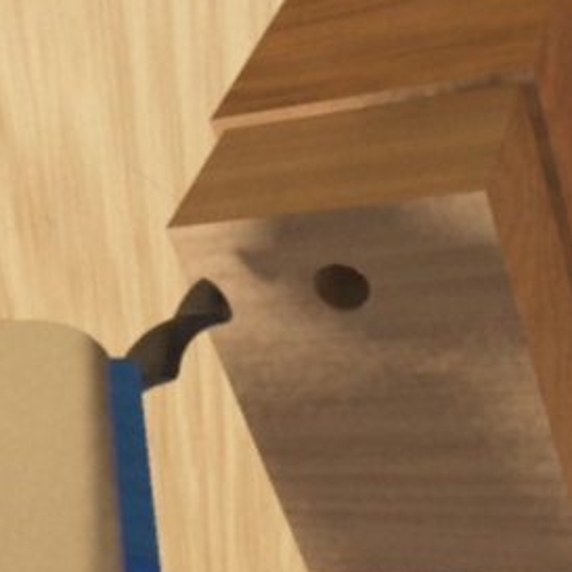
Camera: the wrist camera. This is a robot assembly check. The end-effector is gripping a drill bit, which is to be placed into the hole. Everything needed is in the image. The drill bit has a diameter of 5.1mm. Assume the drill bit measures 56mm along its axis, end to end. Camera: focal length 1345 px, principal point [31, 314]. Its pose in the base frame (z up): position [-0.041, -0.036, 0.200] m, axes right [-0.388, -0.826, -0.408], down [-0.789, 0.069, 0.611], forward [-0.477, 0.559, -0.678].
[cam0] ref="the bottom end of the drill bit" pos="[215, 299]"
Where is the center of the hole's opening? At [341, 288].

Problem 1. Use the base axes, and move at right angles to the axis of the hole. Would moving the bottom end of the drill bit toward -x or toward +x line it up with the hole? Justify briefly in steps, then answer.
Move to the right ≈ 10.7 mm, along [-0.60, -0.80, 0.00]
Move away from the viewer ≈ -2.7 mm, along [-0.80, 0.60, 0.00]
x: 10.7 × -0.6 + -2.7 × -0.8 = -4.3 mm
=> -x
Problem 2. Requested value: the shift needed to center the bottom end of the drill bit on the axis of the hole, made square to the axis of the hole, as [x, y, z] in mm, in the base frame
[-4.3, -10.1, 0.0]
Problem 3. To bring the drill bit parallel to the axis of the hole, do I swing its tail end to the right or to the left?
Right
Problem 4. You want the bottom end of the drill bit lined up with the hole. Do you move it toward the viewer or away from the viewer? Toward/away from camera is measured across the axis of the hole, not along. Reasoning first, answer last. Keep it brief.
Leading end at [215, 299], hole at [341, 288]
Gap along the axis ≈ 6.2 mm
Pushed straight in, it lands at [234, 262]
Its miss has a component of 20.2 px away from the viewer
Scale that way ≈ 7.59 px/mm
Offset = 20.2 / 7.59 = 2.7 mm
=> Toward
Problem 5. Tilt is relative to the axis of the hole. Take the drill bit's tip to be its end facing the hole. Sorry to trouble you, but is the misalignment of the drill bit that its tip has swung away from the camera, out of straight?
Yes
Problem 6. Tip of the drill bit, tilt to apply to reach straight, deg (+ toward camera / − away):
11°
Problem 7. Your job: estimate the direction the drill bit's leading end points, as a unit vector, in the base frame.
[-0.24, 0.00, -0.97]
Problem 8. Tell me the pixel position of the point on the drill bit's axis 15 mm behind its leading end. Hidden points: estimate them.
[151, 365]
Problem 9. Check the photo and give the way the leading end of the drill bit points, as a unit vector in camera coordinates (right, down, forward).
[0.49, -0.40, 0.77]
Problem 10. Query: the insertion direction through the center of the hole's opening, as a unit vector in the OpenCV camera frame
[0.41, -0.61, 0.68]
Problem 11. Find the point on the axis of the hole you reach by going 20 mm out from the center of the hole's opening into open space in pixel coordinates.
[284, 422]
